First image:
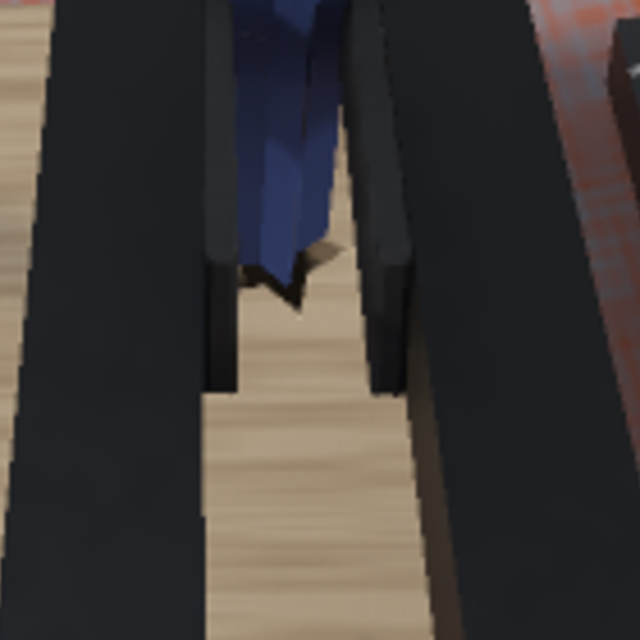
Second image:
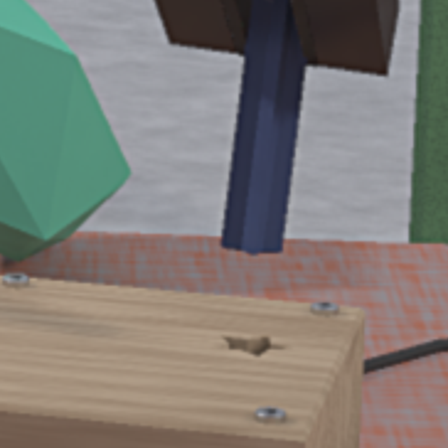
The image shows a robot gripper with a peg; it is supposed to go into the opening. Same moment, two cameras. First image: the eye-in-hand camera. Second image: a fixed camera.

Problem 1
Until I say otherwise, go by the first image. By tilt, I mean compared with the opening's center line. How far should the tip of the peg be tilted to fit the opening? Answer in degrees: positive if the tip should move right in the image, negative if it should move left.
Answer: +5°
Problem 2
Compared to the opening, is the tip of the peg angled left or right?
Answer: Left.
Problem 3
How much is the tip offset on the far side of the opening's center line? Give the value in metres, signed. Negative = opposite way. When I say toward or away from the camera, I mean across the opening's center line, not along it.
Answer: -0.0053
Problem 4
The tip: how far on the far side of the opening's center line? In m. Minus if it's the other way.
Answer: -0.0053
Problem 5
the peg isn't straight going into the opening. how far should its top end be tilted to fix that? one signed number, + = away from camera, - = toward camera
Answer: -2°
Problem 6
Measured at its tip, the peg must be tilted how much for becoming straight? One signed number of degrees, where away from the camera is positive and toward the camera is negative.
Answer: +2°
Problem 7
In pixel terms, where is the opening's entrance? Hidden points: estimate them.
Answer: [276, 250]
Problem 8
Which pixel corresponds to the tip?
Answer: [268, 237]
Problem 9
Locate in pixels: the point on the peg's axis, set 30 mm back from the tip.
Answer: [280, 52]
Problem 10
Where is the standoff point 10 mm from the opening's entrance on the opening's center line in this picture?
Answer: [271, 203]
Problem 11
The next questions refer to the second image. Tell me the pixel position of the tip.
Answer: [249, 249]
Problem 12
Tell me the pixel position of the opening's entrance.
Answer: [250, 344]
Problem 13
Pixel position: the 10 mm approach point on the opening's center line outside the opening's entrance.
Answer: [253, 277]
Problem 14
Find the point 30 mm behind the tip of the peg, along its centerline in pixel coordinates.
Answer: [275, 42]
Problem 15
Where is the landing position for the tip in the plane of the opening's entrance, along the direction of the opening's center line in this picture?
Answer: [244, 354]
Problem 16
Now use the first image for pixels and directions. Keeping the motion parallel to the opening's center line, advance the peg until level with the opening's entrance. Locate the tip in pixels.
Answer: [277, 309]
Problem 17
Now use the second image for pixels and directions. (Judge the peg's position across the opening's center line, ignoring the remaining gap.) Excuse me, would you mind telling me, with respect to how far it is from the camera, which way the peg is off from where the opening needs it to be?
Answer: Too near the camera
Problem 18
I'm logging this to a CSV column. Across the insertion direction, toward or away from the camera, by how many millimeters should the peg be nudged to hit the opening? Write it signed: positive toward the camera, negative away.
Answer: -5.3
